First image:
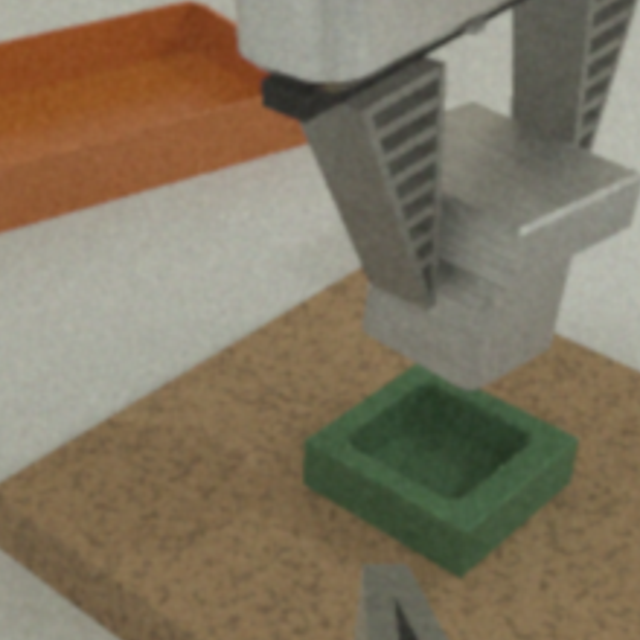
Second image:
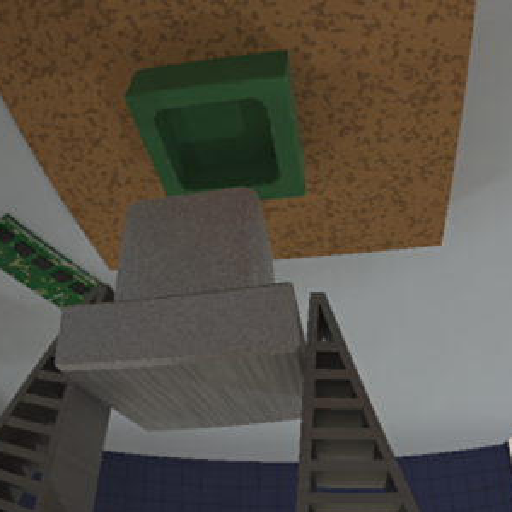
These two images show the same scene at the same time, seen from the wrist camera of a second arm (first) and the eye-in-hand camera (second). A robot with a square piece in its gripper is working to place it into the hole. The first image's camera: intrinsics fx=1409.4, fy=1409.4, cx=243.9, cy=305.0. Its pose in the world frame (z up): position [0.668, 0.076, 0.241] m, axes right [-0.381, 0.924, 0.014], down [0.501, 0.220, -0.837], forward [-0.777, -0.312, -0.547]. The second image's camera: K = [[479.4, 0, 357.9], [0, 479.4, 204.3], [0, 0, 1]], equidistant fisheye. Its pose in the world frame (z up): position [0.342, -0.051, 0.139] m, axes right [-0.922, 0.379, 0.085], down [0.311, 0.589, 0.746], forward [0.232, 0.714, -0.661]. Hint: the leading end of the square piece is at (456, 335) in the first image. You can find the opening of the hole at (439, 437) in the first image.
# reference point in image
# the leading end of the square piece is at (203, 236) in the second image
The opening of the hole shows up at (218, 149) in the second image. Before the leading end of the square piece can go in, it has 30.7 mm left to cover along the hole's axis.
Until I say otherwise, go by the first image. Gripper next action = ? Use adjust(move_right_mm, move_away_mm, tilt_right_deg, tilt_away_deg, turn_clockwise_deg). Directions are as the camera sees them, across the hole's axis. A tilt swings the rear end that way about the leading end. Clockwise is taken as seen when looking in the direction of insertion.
adjust(-1.2, 1.9, -4, -3, -2)

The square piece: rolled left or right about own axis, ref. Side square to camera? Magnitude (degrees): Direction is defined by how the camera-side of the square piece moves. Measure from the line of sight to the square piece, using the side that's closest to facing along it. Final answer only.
left, 31°
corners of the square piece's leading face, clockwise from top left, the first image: (354, 326), (443, 283), (557, 343), (471, 393)
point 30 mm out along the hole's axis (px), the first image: (451, 332)
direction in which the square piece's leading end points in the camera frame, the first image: [-0.10, 0.85, 0.51]
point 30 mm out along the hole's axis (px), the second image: (205, 228)
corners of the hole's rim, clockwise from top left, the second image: (149, 112), (264, 97), (281, 183), (181, 192)
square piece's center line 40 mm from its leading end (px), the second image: (203, 386)
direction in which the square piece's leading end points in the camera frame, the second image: [-0.17, -0.76, 0.63]
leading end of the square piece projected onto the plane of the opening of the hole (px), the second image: (216, 154)
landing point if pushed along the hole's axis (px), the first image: (443, 442)
